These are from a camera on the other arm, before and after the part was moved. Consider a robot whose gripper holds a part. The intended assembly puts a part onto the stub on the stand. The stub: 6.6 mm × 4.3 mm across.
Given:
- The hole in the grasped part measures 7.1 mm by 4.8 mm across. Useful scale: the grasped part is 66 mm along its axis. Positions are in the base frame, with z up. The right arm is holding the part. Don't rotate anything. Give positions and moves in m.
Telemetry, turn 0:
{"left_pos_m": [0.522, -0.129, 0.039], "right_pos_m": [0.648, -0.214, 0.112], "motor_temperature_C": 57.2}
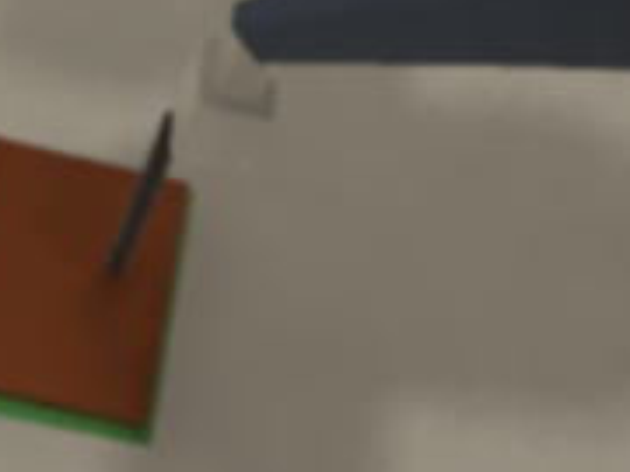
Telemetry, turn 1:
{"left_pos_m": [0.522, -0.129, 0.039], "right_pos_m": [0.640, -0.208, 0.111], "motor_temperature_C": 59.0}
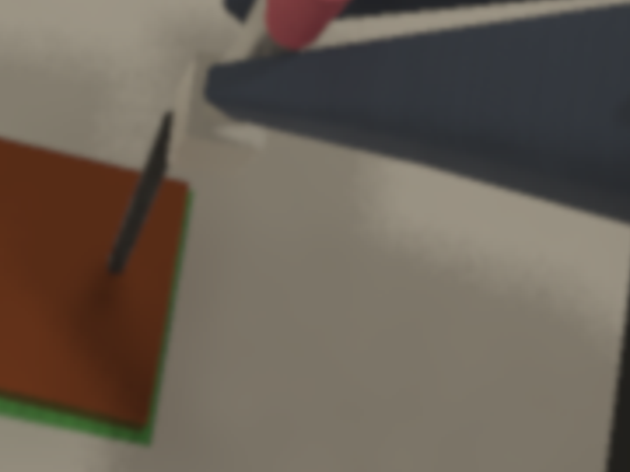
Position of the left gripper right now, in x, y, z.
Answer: [0.522, -0.129, 0.039]
